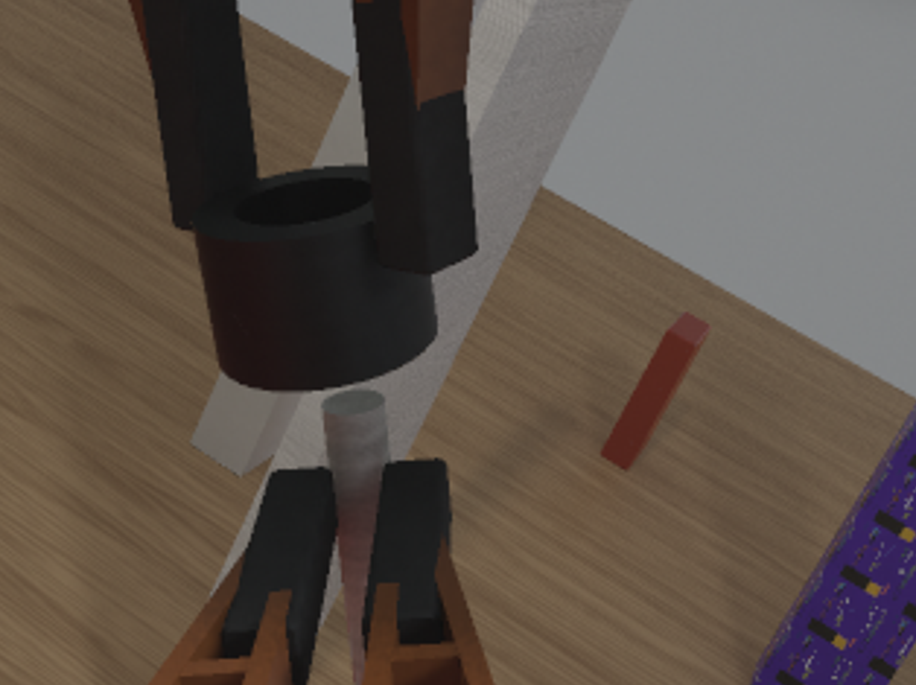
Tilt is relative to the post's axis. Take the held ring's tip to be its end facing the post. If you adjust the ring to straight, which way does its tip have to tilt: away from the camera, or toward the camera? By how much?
Toward the camera, 2 degrees

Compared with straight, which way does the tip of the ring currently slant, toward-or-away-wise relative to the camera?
Away from the camera

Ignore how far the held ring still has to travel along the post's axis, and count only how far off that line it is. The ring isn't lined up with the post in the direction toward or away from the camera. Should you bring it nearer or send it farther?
Farther

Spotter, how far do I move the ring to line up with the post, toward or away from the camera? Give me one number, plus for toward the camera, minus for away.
-5.8 mm

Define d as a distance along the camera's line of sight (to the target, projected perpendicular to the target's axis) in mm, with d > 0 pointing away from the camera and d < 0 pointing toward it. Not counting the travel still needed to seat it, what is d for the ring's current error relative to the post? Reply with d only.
-5.8

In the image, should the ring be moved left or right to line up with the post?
Right

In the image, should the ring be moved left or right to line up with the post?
Right

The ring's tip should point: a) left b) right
a

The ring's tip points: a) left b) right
b

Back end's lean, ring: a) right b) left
b
